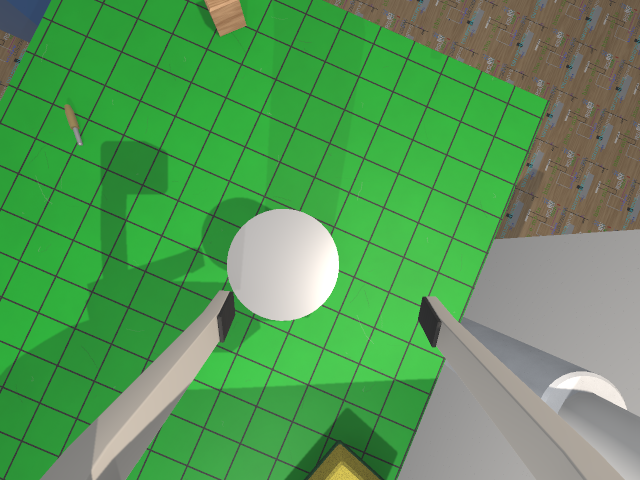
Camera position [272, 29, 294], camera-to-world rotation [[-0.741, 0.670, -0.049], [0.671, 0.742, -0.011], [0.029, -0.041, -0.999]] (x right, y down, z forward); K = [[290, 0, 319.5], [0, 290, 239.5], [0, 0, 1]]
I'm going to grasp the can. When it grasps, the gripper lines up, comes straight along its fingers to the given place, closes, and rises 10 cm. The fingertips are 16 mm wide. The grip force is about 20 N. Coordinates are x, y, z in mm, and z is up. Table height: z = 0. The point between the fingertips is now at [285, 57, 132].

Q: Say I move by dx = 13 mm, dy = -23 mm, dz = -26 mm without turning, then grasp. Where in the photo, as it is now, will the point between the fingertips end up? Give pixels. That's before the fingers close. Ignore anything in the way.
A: [287, 285]

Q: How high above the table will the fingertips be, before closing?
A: 106 mm

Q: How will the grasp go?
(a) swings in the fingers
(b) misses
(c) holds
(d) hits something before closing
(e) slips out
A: c

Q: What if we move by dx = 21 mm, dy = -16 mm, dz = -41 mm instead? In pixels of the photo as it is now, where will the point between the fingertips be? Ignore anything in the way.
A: [286, 298]

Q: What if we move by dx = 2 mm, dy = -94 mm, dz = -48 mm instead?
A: [234, 198]

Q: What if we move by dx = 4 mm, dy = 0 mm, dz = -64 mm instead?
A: [319, 293]

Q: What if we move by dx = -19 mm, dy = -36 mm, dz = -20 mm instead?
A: [310, 236]

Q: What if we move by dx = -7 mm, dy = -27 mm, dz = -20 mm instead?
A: [306, 259]

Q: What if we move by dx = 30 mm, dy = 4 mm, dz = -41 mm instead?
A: [296, 328]

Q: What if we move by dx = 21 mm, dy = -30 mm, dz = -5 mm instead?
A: [265, 288]

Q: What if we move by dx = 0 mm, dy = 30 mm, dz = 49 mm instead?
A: [387, 386]
